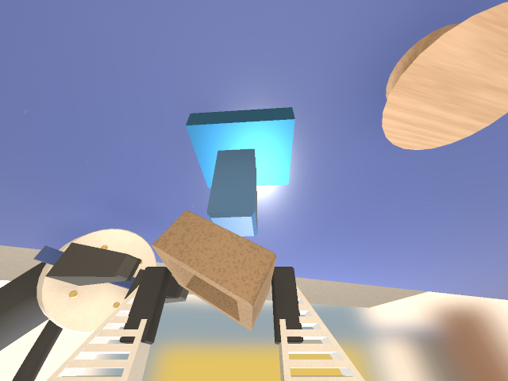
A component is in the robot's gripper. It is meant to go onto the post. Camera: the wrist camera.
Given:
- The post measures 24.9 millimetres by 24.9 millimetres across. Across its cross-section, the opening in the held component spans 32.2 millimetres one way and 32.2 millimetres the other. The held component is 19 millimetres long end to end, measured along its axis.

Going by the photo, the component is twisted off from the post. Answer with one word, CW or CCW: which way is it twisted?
CW
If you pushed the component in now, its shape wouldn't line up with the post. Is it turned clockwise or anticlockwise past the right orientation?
It's turned clockwise past it.
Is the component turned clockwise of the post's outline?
Yes.
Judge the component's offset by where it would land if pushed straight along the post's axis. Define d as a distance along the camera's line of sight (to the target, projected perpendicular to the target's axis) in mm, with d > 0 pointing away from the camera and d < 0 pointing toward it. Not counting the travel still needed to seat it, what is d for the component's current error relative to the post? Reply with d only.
-3.1
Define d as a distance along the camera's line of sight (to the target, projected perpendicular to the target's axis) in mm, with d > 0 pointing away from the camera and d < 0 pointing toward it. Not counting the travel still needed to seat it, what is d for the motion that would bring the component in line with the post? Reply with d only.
3.1
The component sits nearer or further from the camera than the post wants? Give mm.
Nearer, 3.1 mm.
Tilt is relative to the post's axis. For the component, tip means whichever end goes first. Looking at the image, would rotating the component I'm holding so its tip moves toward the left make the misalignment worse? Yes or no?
No
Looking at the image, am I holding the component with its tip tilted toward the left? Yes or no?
No
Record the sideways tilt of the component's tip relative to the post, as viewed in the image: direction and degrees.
Right, 28°
